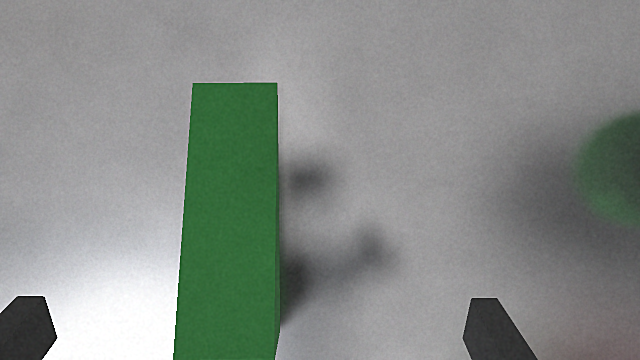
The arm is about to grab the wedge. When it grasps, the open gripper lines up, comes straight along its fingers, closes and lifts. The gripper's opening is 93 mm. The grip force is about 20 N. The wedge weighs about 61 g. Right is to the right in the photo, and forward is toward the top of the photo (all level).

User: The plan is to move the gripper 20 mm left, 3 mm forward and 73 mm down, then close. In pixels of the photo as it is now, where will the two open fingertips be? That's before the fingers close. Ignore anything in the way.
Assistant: (111, 249) and (348, 251)

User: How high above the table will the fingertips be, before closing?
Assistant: 15 mm

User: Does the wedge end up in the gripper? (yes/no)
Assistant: yes

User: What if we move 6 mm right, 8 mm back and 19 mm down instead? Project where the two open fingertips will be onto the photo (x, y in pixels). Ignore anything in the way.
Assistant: (116, 325) and (460, 325)

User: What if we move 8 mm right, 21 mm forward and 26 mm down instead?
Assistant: (133, 213) and (459, 216)

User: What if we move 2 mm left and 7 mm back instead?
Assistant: (43, 349) and (458, 349)
